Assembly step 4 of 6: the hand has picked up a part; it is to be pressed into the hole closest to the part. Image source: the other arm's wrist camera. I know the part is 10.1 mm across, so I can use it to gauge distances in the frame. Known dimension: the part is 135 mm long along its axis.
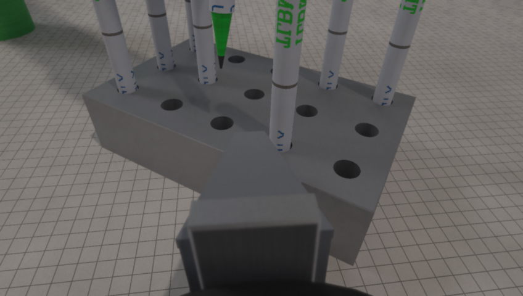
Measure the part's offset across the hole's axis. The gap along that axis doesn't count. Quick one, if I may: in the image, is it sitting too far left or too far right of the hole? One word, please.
right
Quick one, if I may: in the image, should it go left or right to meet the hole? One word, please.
left
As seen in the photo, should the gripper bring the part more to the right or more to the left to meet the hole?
It should bring it more to the left.
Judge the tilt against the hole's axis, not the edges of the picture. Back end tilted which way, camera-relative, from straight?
Away from the camera.
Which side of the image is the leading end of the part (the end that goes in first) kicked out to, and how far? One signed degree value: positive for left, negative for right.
4.1°
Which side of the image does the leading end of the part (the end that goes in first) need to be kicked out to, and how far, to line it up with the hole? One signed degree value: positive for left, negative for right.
-4.1°
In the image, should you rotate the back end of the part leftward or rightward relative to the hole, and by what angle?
Leftward, 4.1°
